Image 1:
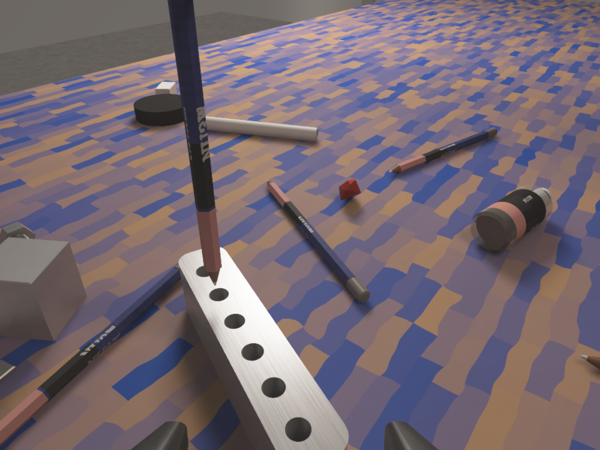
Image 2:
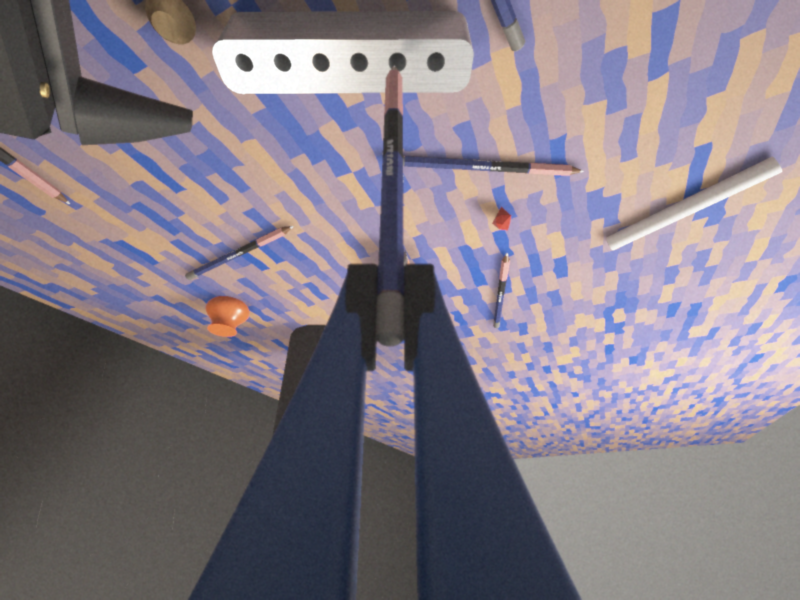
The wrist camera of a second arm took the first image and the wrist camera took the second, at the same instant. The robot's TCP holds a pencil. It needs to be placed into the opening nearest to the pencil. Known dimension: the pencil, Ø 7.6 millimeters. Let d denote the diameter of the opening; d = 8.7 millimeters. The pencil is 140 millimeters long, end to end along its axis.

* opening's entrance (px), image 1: (219, 294)
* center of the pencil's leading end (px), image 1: (215, 285)
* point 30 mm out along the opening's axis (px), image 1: (212, 239)
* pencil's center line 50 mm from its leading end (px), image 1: (202, 182)
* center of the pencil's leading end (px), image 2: (394, 66)
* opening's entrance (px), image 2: (397, 62)
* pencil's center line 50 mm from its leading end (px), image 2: (393, 131)
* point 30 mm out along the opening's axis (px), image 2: (397, 97)
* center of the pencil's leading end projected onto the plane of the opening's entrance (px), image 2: (394, 58)
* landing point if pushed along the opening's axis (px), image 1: (216, 297)
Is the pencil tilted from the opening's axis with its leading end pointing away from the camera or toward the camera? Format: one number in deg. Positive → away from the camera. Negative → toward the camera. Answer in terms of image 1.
0
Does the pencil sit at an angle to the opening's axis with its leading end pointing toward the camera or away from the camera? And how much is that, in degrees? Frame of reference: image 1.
0 degrees
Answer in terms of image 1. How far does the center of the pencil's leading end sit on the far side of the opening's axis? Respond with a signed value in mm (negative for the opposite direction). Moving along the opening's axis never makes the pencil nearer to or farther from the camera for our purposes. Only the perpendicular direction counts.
-2
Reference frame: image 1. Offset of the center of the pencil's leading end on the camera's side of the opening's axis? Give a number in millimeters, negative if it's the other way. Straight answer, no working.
2
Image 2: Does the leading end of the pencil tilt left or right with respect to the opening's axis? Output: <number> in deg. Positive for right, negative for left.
0
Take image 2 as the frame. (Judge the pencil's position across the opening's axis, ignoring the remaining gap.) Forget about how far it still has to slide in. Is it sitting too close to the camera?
Yes
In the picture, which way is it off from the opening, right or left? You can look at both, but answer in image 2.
left
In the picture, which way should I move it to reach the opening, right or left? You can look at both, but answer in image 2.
right
